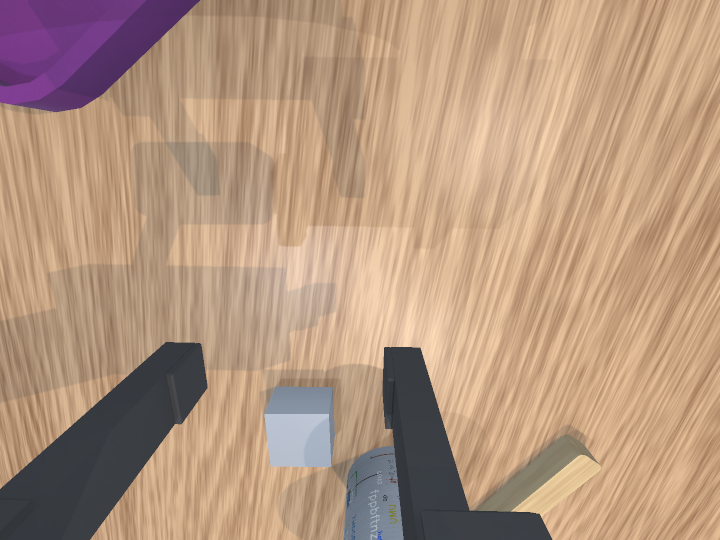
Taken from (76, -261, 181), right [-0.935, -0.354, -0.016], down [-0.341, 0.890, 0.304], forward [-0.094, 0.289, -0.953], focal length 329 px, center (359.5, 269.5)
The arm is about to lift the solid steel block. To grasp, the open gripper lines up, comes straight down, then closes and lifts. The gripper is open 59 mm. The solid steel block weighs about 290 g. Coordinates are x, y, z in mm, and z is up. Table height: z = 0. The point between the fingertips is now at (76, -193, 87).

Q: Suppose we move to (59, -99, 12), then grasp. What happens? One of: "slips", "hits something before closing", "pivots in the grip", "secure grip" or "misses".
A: secure grip

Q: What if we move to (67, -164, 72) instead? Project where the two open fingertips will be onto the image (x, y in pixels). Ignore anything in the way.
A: (226, 409) and (373, 412)

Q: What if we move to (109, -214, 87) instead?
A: (113, 276) and (306, 280)

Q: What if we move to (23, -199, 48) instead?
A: (361, 341) and (491, 343)

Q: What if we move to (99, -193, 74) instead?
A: (158, 323) and (320, 327)

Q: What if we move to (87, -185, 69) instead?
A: (192, 346) and (344, 349)

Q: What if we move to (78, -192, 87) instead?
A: (198, 365) and (376, 369)

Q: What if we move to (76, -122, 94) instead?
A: (154, 531) and (312, 535)
